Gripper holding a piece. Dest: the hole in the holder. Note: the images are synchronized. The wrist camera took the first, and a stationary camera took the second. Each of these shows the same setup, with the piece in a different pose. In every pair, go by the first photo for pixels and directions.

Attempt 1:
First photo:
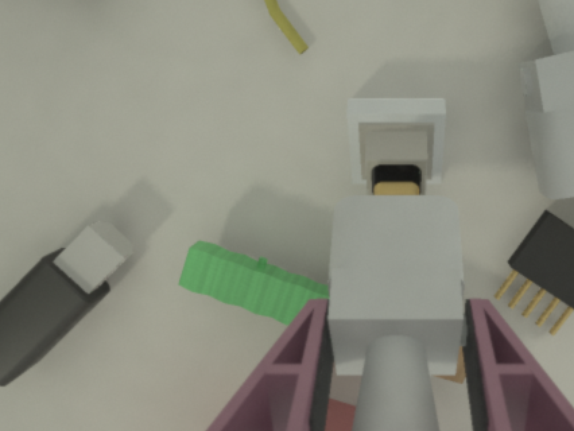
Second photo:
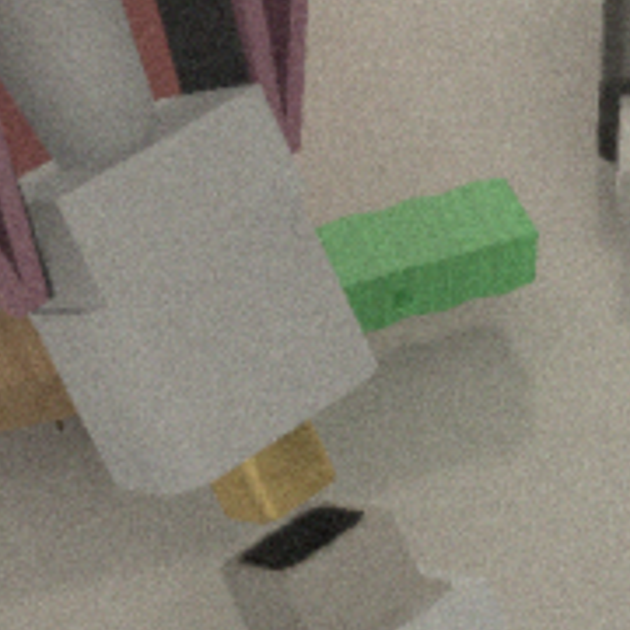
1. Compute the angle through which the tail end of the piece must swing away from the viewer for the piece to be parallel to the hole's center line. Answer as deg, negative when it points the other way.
0
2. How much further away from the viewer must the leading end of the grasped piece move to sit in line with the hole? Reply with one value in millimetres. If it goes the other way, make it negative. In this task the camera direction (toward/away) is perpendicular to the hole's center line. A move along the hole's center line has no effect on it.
0
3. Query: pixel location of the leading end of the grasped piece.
(396, 197)

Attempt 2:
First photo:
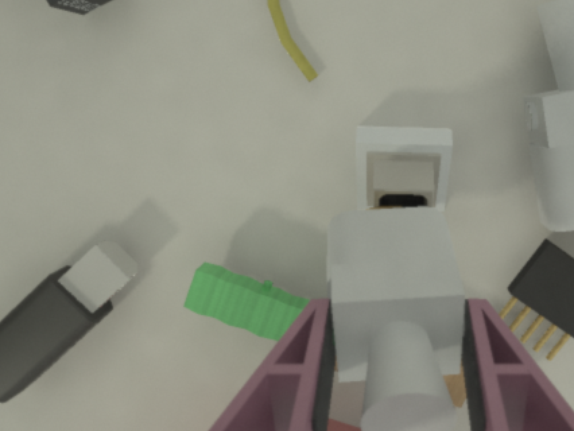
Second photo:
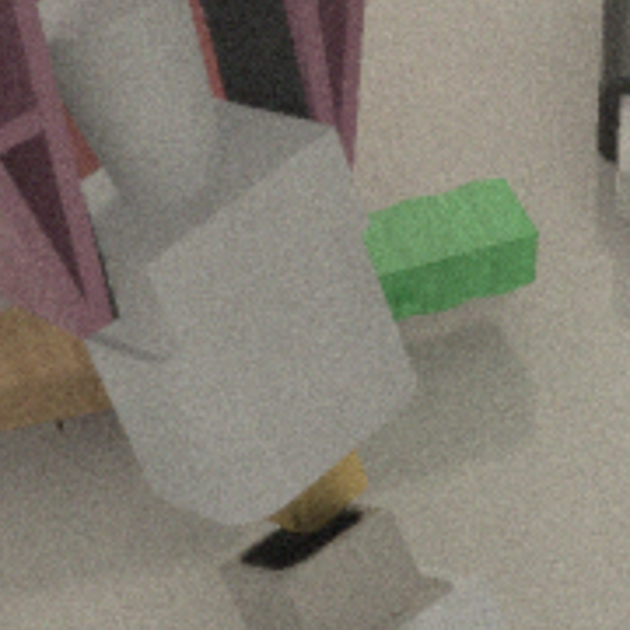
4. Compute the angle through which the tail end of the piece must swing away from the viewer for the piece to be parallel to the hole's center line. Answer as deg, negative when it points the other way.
15
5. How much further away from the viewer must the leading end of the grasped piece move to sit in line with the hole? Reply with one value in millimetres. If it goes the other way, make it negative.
-3
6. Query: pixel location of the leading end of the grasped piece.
(385, 223)

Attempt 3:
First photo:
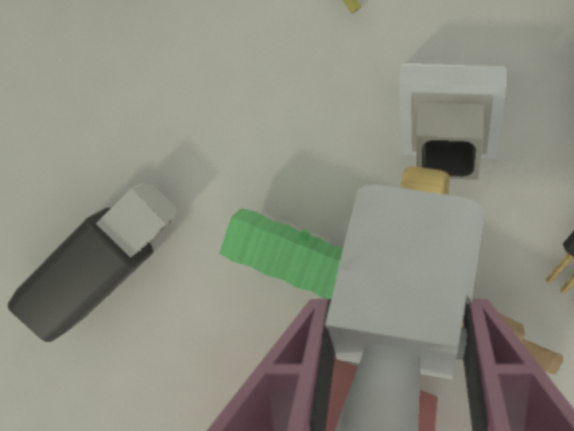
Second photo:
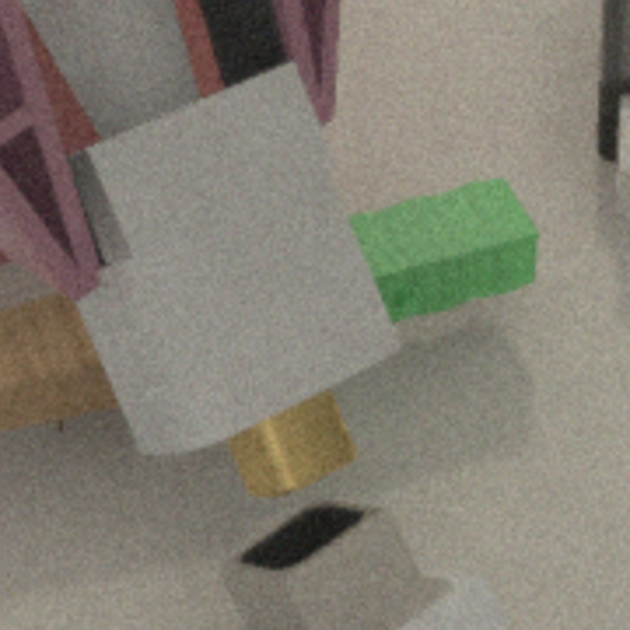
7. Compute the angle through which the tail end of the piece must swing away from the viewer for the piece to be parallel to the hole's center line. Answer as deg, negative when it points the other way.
-7
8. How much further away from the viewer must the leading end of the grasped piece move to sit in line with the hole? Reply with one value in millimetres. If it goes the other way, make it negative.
-3
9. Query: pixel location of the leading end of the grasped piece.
(426, 180)

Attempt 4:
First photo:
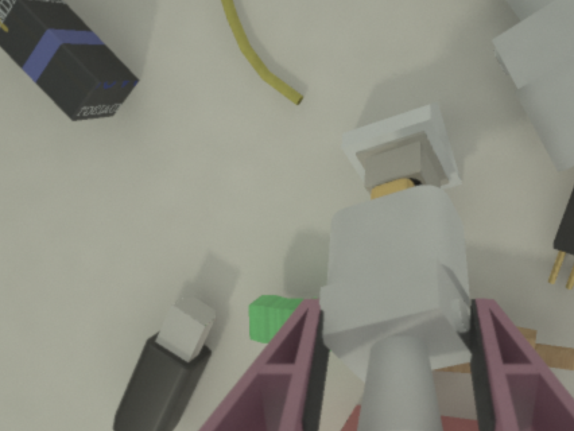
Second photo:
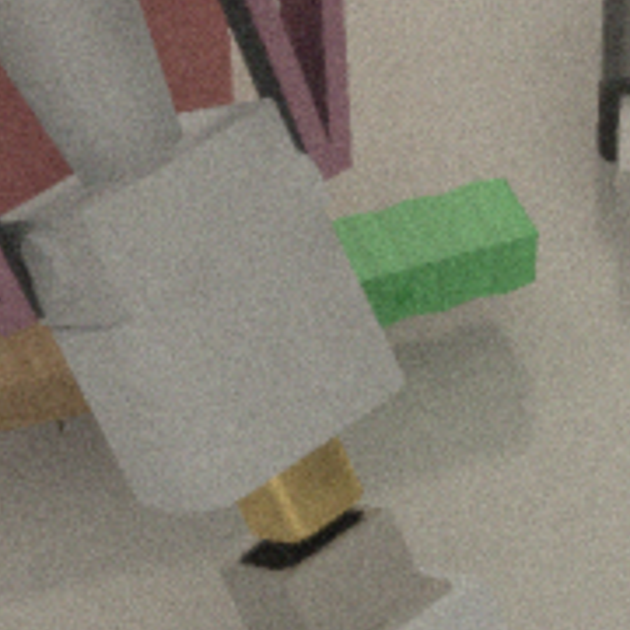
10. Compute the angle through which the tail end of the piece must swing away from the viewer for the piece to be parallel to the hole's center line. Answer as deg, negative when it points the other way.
-1
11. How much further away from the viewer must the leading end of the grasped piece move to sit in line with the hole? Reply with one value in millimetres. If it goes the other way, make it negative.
5
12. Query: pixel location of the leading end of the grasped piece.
(397, 195)

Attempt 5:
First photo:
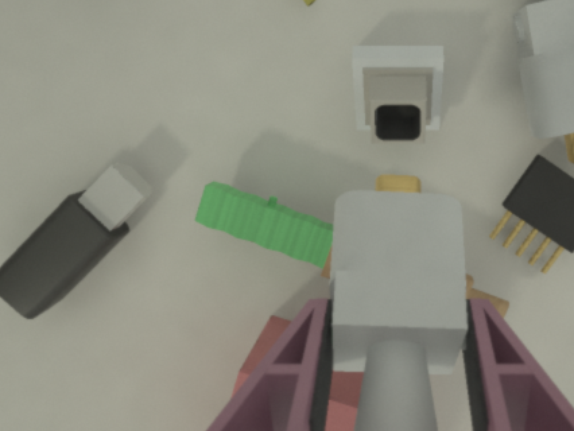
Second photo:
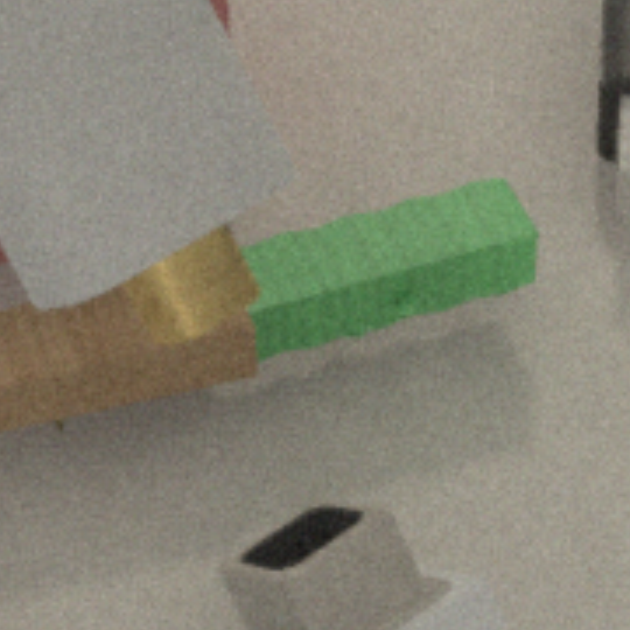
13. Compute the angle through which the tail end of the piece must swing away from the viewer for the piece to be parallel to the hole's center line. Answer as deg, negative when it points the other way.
-5
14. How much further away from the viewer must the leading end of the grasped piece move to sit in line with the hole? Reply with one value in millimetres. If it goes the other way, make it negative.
3
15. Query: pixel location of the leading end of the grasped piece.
(397, 188)

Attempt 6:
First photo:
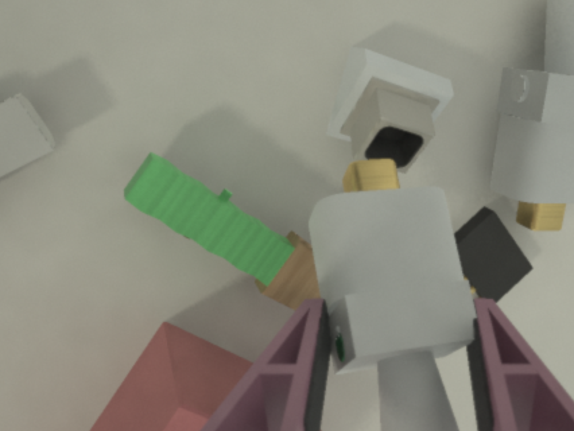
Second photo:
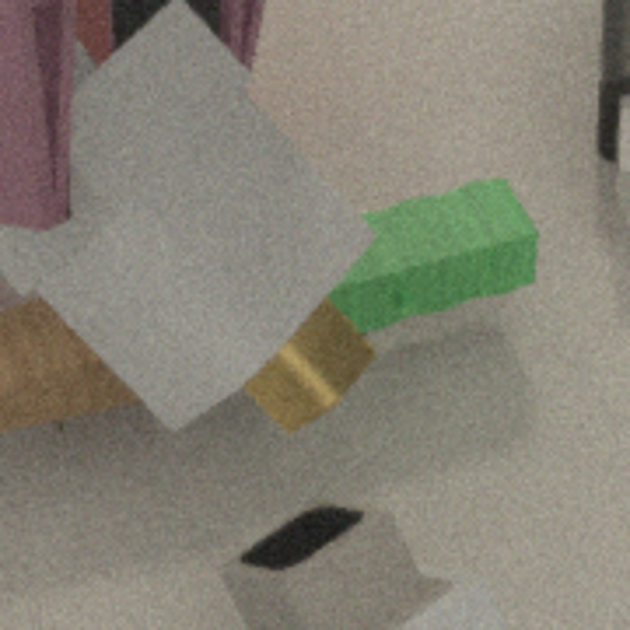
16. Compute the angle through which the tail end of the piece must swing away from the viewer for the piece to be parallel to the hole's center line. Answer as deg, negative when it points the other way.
-19
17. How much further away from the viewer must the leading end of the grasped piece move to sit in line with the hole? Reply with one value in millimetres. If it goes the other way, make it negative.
8
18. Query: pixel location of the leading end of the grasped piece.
(367, 169)
